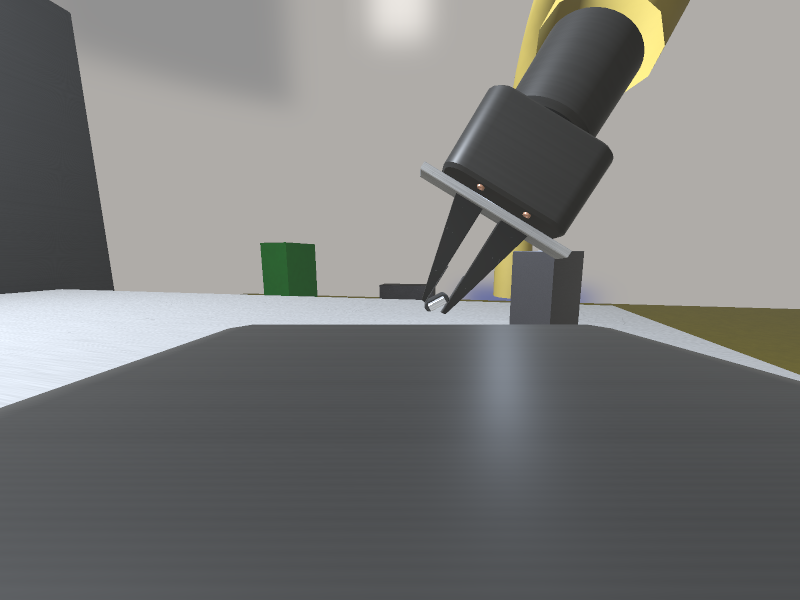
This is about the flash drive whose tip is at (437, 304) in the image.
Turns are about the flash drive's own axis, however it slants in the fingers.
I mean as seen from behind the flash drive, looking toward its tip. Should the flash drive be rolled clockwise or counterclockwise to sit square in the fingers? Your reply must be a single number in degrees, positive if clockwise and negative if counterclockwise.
+30.2
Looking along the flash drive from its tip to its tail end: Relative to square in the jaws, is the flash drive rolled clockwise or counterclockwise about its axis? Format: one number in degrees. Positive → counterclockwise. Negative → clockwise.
-30.2
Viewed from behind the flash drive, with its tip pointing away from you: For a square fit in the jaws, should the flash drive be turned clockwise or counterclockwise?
clockwise
